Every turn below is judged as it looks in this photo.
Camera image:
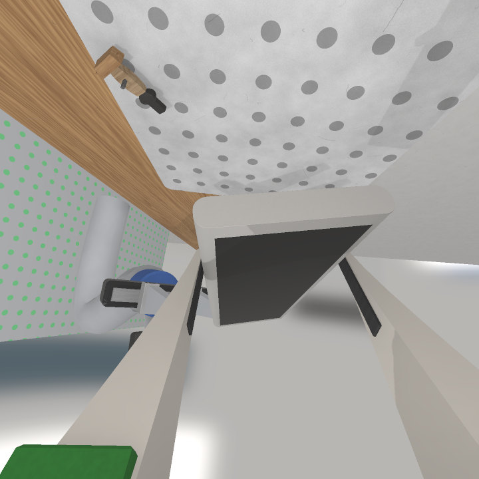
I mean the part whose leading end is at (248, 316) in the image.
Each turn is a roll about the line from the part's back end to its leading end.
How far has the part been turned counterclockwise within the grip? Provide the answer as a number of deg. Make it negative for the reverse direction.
8
